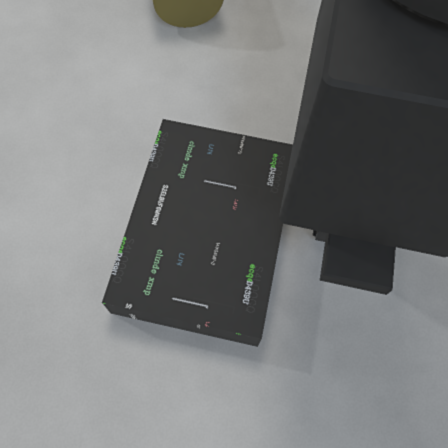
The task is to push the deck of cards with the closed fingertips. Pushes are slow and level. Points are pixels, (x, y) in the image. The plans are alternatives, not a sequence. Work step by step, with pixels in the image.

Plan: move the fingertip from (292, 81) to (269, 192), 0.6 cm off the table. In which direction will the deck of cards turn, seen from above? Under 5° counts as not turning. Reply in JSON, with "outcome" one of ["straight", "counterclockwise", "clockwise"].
Center of mass: (207, 226)
Looking along the push, its line passes 2.5 cm left of the center of mass.
Pushing on the left turns it clockwise.
Answer: {"outcome": "clockwise"}

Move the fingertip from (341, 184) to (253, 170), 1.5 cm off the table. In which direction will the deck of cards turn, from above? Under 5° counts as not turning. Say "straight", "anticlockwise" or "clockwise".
Center of mass: (207, 226)
Looking along the push, its line passes 3.0 cm right of the center of mass.
Pushing on the right turns it counterclockwise.
Answer: anticlockwise

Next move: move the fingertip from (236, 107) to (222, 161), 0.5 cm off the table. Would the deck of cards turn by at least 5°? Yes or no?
Center of mass: (207, 226)
Looking along the push, its line passes 0.1 cm right of the center of mass.
That leaves almost no lever to turn it.
Answer: No

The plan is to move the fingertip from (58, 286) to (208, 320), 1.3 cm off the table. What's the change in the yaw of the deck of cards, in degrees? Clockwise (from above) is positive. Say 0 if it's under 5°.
Center of mass: (207, 226)
Looking along the push, its line passes 4.3 cm right of the center of mass.
Pushing on the right turns it counterclockwise.
Answer: -37

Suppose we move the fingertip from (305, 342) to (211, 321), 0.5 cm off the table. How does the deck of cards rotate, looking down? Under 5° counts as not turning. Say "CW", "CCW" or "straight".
Center of mass: (207, 226)
Looking along the push, its line passes 4.2 cm left of the center of mass.
Pushing on the left turns it clockwise.
Answer: CW
